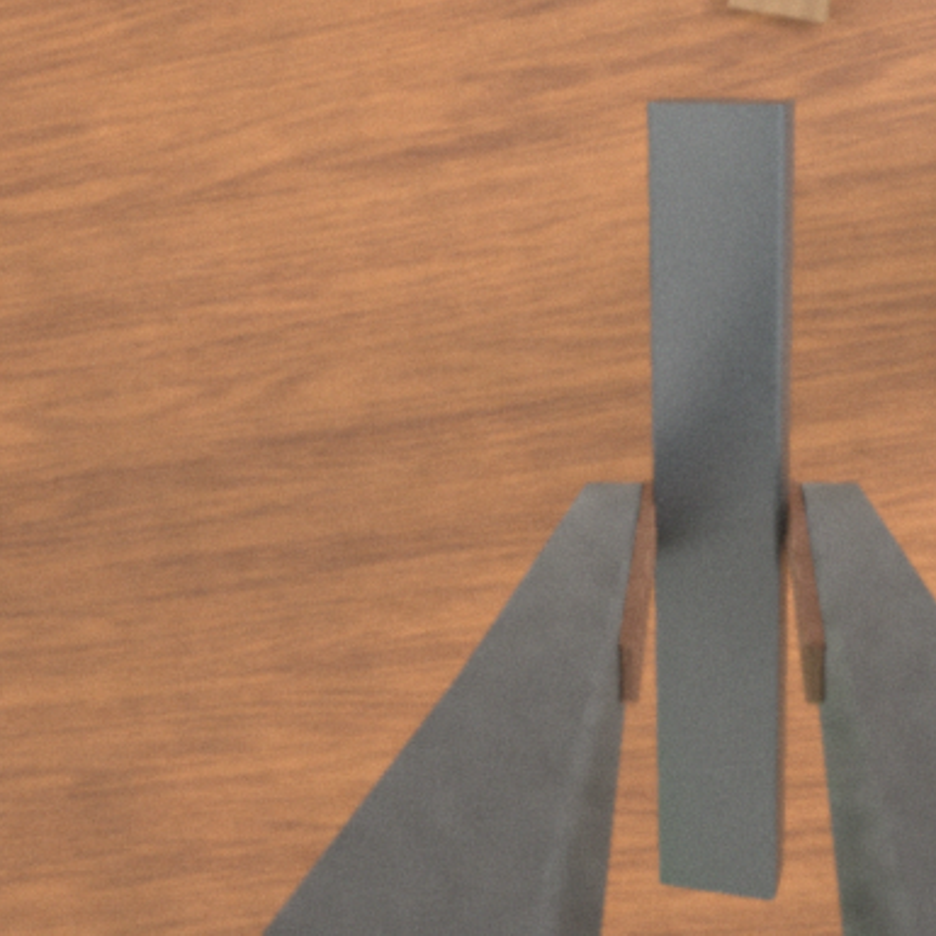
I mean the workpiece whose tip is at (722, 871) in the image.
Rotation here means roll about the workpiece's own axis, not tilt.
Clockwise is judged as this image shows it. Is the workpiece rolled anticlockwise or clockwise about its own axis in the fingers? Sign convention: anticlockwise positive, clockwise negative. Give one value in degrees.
-12.0
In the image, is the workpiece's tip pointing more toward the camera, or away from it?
Away
